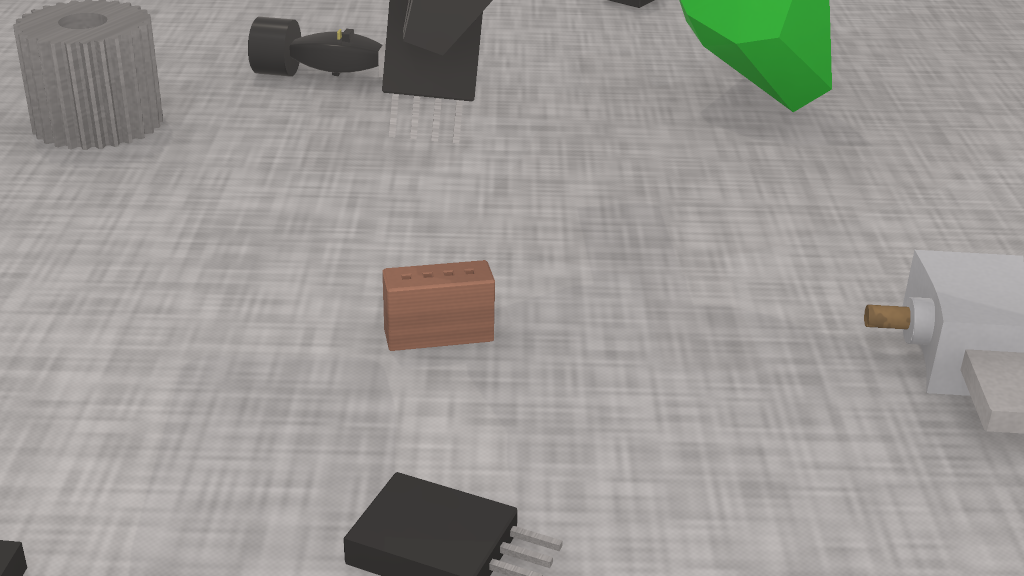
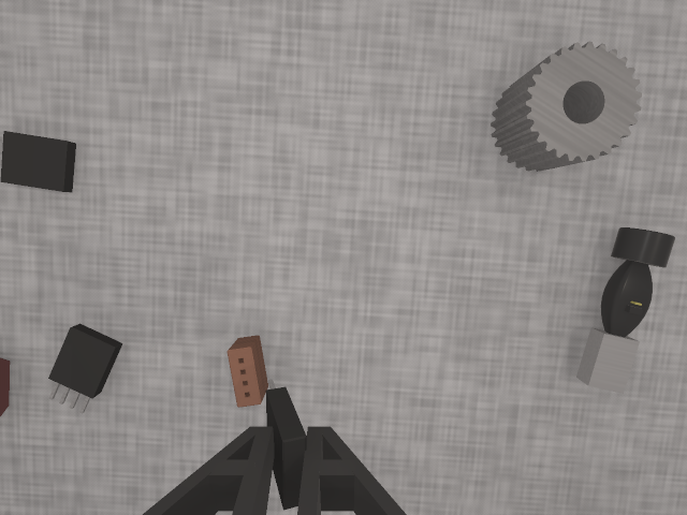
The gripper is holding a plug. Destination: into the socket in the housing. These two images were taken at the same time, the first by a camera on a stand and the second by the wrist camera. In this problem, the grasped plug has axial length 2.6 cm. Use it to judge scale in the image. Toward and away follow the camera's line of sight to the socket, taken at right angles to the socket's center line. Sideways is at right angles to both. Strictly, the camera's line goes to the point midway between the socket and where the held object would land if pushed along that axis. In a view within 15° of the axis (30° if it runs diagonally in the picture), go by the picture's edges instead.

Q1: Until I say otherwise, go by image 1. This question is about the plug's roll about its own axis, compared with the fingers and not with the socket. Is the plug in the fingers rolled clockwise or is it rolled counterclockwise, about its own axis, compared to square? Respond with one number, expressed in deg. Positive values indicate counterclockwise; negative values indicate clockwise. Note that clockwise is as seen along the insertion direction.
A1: -1
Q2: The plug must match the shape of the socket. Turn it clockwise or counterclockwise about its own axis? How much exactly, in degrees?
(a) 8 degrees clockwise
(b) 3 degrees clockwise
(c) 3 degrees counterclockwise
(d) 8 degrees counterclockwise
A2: d
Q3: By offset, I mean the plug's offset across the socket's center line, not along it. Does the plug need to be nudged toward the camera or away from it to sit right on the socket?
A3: Toward it
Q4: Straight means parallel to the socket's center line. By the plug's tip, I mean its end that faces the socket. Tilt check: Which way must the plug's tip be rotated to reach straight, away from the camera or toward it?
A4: The tip must be rotated 20° away from the camera.
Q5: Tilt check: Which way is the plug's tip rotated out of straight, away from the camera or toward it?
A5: The tip is rotated 20° toward the camera.
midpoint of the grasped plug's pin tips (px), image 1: [423, 139]
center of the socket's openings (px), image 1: [438, 273]
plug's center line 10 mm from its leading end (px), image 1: [429, 78]
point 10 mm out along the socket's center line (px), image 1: [438, 220]
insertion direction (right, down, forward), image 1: [-0.03, 0.85, 0.52]
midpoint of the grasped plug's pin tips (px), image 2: [270, 400]
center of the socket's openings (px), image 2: [243, 378]
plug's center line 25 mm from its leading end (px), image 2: [294, 471]
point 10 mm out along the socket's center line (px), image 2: [234, 393]
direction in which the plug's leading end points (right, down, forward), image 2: [-0.34, -0.20, 0.92]
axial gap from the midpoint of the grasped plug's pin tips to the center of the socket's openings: 18.9 mm
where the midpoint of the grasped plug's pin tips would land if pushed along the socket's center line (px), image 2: [282, 370]
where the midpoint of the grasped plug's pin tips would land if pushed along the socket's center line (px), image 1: [425, 240]
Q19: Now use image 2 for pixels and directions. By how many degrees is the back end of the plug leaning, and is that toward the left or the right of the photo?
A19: 21°, toward the right.
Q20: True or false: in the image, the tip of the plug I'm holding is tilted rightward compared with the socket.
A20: False
